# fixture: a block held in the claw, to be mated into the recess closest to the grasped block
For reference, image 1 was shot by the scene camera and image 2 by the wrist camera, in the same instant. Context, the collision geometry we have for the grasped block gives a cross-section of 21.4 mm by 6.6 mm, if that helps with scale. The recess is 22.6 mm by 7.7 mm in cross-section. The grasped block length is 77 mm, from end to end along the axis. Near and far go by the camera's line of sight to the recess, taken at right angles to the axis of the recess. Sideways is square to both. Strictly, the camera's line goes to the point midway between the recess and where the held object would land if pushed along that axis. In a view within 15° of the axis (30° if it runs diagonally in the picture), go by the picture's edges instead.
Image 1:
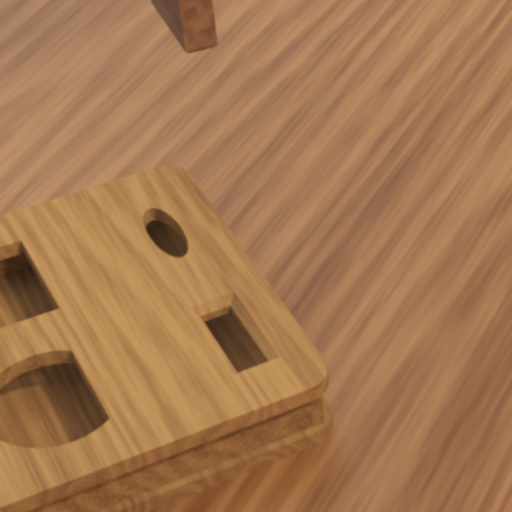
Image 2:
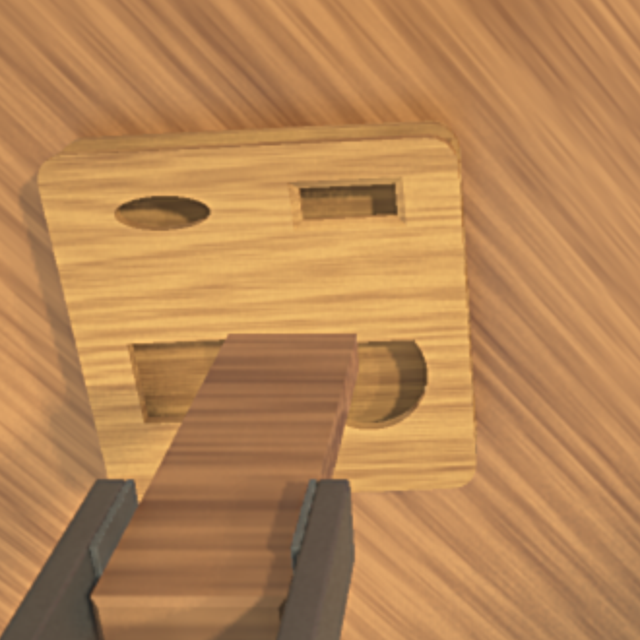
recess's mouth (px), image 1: (233, 332)
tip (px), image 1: (184, 27)
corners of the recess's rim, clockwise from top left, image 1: (199, 310), (229, 299), (268, 355), (236, 366)
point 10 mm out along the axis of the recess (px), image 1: (228, 299)
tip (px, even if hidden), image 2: (295, 349)
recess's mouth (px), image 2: (347, 204)
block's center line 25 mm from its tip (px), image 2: (270, 415)
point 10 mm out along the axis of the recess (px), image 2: (342, 217)
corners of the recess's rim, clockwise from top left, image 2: (297, 190), (394, 185), (397, 218), (301, 223)
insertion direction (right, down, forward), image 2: [0.00, -0.48, 0.88]
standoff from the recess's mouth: 82.5 mm
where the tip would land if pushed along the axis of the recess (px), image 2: (347, 209)
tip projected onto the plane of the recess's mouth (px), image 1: (228, 333)
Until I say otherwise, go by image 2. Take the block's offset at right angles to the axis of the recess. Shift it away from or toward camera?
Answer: Toward
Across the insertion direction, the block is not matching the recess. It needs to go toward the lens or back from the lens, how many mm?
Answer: Toward the lens, 1.0 mm.
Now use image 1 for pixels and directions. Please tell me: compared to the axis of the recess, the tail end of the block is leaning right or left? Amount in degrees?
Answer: 0°
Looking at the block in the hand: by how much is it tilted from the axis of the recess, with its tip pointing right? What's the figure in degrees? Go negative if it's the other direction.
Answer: 0
